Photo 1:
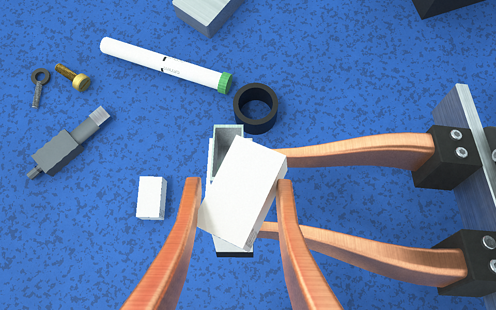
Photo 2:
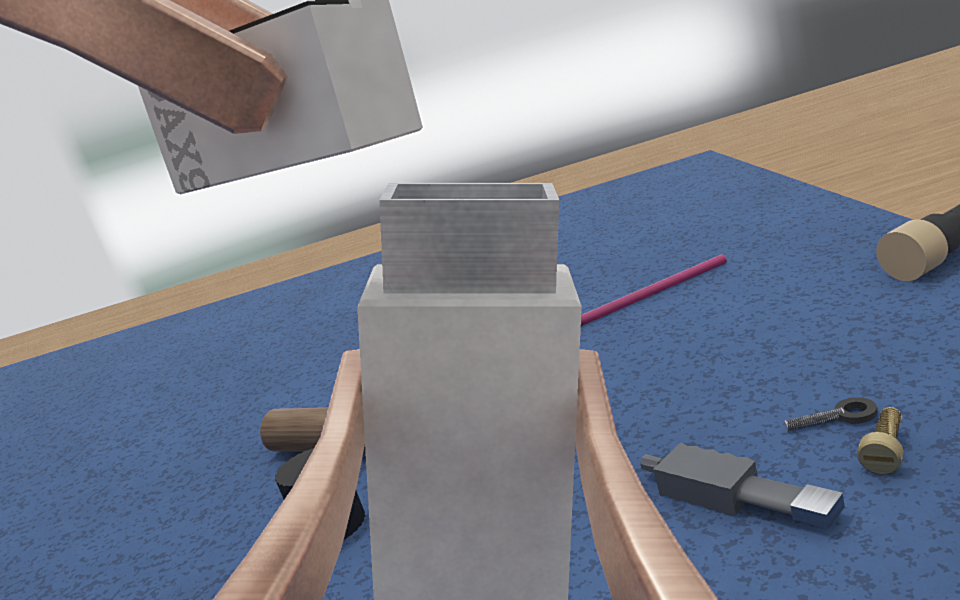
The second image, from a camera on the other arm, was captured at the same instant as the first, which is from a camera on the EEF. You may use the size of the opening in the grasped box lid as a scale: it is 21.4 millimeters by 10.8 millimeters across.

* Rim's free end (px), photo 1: (227, 151)
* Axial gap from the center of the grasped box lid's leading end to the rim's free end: 4 mm
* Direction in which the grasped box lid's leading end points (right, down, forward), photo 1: [0.11, 0.29, 0.95]
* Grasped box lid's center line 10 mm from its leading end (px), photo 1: (241, 192)
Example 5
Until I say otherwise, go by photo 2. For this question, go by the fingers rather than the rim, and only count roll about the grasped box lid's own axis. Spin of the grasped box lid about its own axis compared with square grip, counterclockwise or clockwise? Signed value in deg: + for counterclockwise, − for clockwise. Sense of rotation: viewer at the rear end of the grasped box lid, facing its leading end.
-25
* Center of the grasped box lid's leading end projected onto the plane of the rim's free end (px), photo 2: (303, 202)
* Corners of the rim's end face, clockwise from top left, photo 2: (388, 182), (552, 182), (559, 199), (379, 199)
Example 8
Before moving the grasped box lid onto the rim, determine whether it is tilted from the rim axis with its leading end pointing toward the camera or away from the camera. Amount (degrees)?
7° toward
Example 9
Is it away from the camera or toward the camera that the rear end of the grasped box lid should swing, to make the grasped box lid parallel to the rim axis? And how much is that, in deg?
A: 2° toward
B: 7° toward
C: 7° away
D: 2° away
B
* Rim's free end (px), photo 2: (469, 190)
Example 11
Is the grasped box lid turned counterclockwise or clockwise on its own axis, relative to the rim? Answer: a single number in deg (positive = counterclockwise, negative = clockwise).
-26
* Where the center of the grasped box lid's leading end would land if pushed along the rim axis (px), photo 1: (246, 206)
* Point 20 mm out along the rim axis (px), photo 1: (222, 110)
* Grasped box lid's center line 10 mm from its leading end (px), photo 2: (270, 68)
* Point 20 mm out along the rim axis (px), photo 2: (468, 6)
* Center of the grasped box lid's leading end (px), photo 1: (246, 200)
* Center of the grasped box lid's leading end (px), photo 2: (299, 163)
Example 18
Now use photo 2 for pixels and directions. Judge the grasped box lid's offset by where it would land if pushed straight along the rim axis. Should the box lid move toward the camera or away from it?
away
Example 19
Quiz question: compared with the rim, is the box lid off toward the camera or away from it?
Toward it
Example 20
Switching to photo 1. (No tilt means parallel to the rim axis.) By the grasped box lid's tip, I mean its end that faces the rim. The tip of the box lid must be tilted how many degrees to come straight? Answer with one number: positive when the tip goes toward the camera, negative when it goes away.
+14°
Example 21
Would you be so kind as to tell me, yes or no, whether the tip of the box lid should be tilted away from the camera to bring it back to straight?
No
